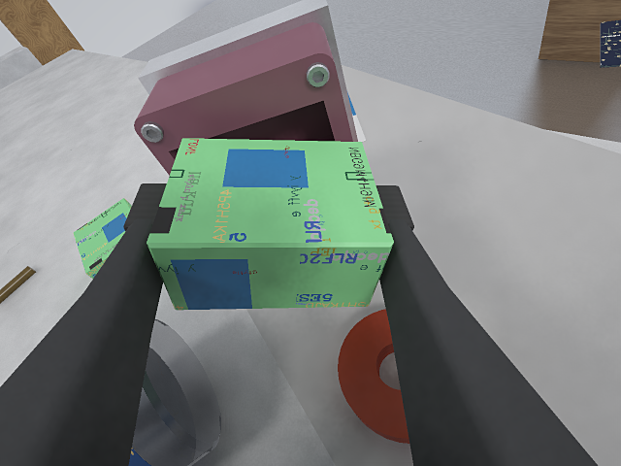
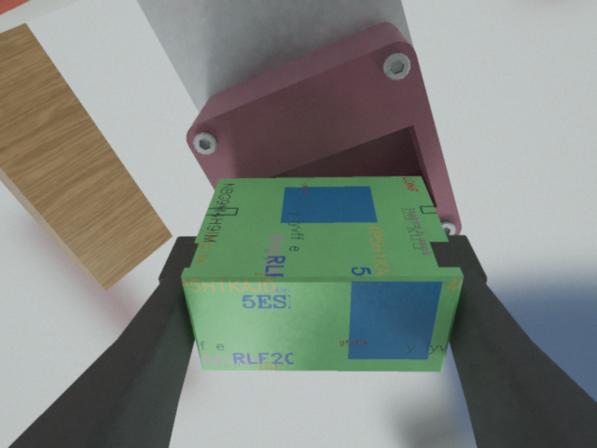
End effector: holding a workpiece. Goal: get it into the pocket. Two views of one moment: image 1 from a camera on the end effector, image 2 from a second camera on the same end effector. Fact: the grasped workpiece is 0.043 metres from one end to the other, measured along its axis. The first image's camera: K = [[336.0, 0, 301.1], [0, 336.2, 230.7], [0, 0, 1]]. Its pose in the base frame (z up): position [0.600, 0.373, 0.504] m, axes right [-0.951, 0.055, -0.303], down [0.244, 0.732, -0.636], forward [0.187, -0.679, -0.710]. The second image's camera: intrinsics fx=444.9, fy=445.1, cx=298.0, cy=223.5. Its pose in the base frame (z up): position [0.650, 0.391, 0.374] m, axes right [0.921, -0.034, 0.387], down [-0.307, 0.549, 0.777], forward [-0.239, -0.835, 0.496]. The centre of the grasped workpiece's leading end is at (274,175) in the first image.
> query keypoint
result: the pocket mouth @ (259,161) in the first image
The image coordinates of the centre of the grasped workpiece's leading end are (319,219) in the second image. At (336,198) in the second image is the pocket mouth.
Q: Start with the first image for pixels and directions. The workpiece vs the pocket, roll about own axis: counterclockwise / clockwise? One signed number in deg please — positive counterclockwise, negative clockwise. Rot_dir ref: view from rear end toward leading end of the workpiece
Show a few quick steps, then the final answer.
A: Across its leading end, its midline runs from (193,173) to (351,176)
Matched to the pocket, that would run from (203,195) to (351,152)
So it's rolled about 21° clockwise
Answer: -21
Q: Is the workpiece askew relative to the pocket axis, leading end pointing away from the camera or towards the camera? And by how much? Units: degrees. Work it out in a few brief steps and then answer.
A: Leading end at (274,175)
30 mm back along its center line: (274,242)
If it were straight, that would be at (274,242)
The difference has a component of 0.0 px away from the camera
At about 2.4 px/mm, that's 0.0 / 2.4 = 0.0 mm
Its rear end leans asin(0.0 / 30) = 0° that way
Answer: 0°
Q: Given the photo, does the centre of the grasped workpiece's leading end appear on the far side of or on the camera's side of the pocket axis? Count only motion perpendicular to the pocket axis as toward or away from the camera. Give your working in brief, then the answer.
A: The first image: leading end at (274,175), pocket at (259,161)
The second image: leading end at (319,219), pocket at (336,198)
Let g be the gap along the axis, d the offset away from the first image's camera, and s the offset to the right in the first image
s ≈ 5.2 mm
In the first image it looks 4.2 mm out along the axis: 0.58 g + 0.81 d - 0.03 s = 4.2
In the second image it looks 5.4 mm out along the axis: 0.5 g - 0.86 d - 0.1 s = 5.4
Solving: g = 9.5 mm, d = -1.4 mm
Answer: camera's side
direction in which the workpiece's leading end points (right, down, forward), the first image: [-0.05, -0.73, 0.68]
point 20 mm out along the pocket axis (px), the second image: (339,236)
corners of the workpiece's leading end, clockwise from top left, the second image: (223,179), (417,177), (407,254), (233,255)
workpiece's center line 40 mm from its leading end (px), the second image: (320,320)
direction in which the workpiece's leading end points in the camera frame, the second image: [0.03, -0.55, 0.83]
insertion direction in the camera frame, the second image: [0.03, -0.55, 0.83]
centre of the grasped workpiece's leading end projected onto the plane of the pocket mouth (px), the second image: (319,202)
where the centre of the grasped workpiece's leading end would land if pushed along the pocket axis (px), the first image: (274,158)
